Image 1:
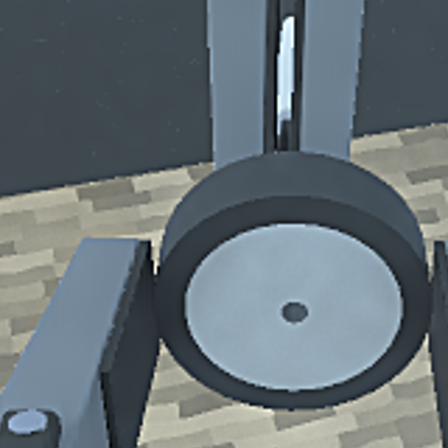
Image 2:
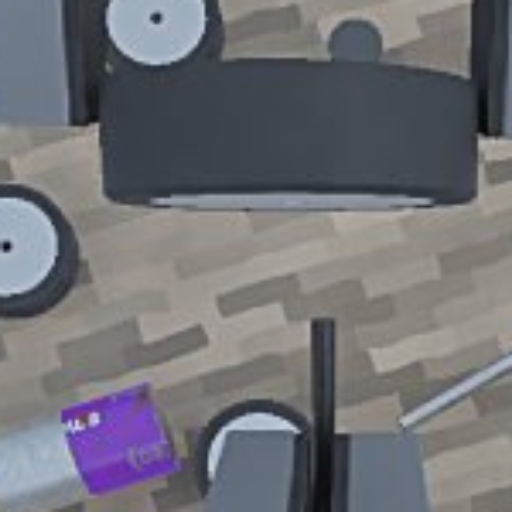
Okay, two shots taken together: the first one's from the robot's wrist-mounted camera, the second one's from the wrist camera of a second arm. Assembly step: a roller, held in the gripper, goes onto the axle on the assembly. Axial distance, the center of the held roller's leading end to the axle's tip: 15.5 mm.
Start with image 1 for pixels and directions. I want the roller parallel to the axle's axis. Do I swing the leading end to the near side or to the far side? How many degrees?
Far side, 9 deg

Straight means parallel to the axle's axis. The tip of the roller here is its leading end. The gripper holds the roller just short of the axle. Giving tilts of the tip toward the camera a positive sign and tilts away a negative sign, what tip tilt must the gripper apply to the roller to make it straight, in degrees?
-9°

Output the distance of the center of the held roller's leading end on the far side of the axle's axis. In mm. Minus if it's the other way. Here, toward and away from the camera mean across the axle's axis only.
-3

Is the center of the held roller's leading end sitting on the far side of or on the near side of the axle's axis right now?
Near side

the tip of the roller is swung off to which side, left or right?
left

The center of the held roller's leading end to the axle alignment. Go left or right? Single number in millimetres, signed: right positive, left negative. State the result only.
-4

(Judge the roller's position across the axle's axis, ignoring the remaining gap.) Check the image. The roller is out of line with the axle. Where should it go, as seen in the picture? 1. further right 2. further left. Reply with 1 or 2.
2
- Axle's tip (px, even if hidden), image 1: (277, 239)
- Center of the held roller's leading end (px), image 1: (294, 263)
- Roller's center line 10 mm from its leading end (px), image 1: (294, 298)
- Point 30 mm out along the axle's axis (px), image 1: (270, 319)
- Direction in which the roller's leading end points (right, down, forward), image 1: [-0.07, -0.68, 0.73]
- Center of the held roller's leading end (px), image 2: (293, 202)
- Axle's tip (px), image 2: (323, 319)
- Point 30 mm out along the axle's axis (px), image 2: (322, 81)
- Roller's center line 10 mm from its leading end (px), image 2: (291, 120)
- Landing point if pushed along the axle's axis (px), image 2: (294, 323)
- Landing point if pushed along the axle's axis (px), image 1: (296, 225)

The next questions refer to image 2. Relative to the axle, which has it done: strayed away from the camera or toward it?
toward

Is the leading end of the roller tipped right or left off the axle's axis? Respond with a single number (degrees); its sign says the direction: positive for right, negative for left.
+1
